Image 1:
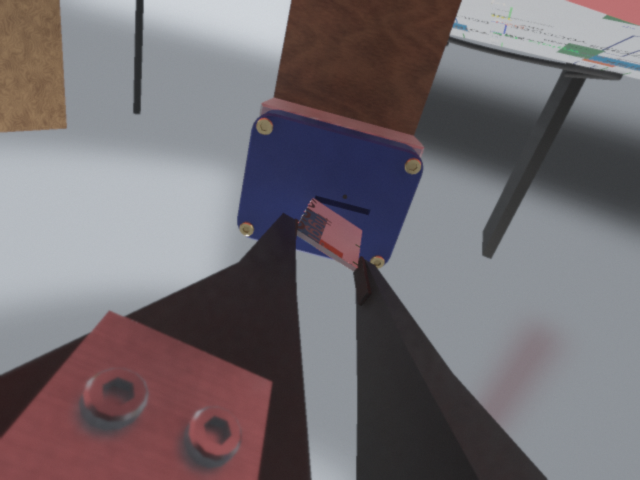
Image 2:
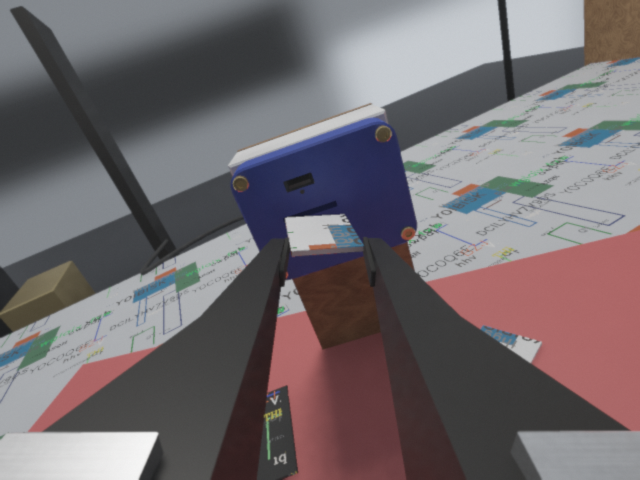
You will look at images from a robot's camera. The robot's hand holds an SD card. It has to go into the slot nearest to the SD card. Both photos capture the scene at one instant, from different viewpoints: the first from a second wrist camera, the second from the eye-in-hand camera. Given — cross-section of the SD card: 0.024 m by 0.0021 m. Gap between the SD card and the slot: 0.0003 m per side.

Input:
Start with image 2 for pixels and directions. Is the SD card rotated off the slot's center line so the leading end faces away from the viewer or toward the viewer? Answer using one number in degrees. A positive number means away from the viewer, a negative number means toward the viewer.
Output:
1
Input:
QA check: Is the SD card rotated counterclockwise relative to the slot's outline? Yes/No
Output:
No
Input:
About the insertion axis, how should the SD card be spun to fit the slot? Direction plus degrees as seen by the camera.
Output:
CCW 18°
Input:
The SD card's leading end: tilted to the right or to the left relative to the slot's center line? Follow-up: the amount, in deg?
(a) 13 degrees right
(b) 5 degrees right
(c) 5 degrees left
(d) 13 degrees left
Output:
c
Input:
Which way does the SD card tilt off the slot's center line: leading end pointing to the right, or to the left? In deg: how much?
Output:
Left, 5 degrees
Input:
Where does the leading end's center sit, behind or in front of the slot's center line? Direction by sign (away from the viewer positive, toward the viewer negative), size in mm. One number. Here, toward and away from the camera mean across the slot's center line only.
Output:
-1
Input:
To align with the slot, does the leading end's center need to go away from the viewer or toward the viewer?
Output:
Away
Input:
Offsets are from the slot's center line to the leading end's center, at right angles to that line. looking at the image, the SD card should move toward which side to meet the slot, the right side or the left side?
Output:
the left side
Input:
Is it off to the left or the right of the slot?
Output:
right
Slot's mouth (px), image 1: (342, 205)
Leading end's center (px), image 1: (336, 216)
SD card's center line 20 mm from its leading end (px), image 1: (329, 235)
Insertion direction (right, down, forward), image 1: [0.07, -0.43, 0.90]
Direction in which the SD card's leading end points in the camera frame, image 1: [0.15, -0.41, 0.90]
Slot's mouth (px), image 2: (310, 212)
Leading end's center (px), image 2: (315, 218)
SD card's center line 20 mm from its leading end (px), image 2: (322, 237)
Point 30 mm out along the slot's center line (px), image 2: (312, 241)
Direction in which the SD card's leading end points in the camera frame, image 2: [-0.14, -0.39, 0.91]
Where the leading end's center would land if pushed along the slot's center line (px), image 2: (313, 208)
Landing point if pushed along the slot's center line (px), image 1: (336, 206)
